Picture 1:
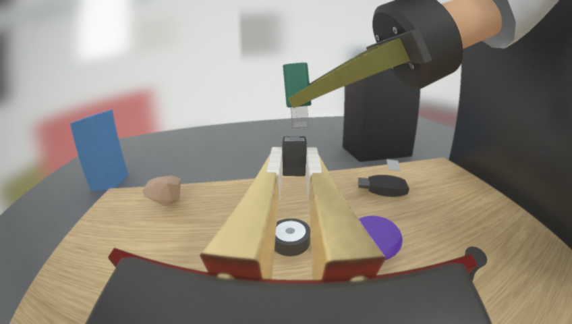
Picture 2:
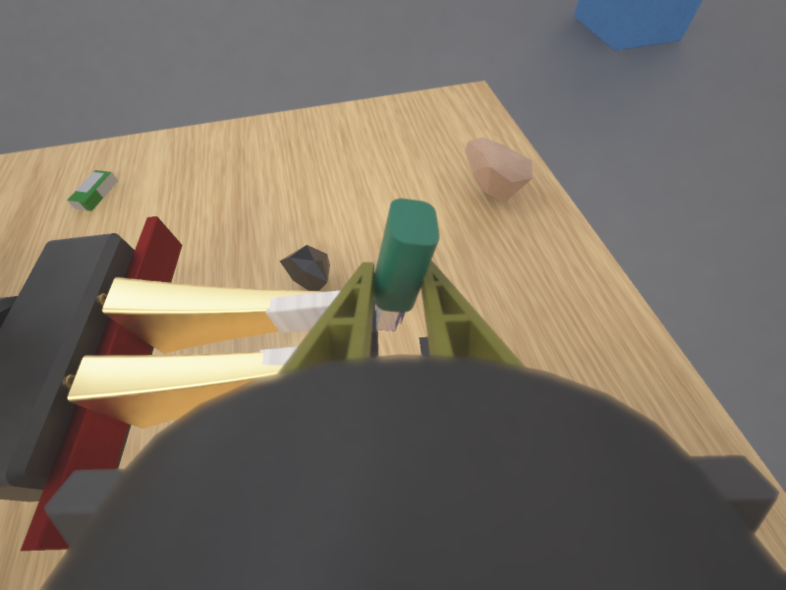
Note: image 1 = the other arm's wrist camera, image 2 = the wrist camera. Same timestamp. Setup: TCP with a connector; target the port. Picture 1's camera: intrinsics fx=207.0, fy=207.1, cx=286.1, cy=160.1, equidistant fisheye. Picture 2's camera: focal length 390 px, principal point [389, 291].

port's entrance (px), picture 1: [294, 139]
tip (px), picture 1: [300, 127]
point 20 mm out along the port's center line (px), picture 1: [294, 109]
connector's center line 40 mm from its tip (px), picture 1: [295, 71]
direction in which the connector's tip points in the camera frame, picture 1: [0.09, 0.98, 0.19]
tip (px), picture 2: [385, 317]
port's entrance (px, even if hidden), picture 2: [355, 315]
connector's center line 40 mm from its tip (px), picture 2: [410, 234]
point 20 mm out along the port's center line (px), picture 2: [349, 285]
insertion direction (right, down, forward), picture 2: [0.02, 0.54, 0.84]
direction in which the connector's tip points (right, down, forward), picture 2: [-0.18, 0.61, 0.77]
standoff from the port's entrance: 0.005 m
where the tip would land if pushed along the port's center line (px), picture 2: [386, 324]
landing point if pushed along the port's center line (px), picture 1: [300, 134]

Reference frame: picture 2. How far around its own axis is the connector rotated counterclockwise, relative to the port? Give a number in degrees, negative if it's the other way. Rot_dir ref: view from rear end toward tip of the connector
-2

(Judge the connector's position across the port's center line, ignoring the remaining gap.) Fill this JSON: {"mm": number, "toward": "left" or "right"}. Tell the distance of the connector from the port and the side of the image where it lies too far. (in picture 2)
{"mm": 11, "toward": "right"}

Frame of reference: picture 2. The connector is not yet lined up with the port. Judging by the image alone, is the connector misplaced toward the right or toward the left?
Toward the right

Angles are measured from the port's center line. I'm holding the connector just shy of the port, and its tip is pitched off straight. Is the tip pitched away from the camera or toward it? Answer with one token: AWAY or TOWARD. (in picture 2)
TOWARD

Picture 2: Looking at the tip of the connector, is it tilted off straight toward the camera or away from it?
Toward

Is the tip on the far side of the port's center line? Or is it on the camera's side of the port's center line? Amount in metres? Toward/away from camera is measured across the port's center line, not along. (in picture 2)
camera's side, 0.005 m

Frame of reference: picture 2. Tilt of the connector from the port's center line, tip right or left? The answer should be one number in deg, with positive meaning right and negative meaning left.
-12

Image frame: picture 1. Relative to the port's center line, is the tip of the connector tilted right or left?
right

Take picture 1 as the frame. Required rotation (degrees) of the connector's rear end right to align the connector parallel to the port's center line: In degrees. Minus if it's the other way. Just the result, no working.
6

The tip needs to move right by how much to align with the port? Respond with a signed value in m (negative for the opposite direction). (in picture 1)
-0.004

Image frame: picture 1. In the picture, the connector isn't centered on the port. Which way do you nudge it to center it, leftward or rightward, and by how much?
Leftward, 4 mm

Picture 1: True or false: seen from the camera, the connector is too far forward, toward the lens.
False

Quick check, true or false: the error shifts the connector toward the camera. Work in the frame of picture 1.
False
